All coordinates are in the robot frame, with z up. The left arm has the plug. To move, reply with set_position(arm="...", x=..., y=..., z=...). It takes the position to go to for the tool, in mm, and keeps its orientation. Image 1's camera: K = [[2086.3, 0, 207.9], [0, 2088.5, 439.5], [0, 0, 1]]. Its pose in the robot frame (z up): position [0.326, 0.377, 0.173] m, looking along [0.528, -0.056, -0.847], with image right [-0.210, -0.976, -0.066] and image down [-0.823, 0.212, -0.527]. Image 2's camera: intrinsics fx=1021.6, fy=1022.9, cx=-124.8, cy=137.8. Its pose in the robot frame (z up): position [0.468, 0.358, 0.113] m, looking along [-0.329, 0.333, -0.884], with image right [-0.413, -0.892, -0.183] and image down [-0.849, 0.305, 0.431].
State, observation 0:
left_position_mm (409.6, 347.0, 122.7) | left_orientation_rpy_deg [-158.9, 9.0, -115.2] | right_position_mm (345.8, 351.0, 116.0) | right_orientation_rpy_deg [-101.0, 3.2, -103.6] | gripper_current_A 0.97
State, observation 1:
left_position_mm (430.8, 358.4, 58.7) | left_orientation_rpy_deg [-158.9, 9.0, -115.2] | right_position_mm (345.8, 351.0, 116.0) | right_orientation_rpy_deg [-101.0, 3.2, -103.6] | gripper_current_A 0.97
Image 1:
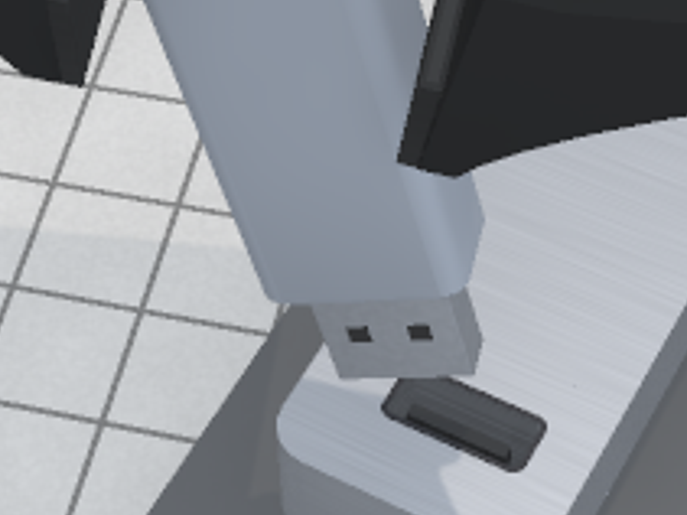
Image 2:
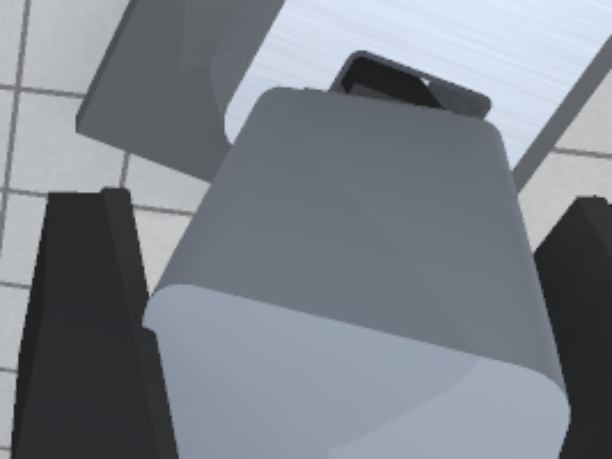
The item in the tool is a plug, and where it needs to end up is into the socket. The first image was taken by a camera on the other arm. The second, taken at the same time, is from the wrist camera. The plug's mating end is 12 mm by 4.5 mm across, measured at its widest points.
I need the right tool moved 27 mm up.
set_position(arm="right", x=345.8, y=351.0, z=143.0)
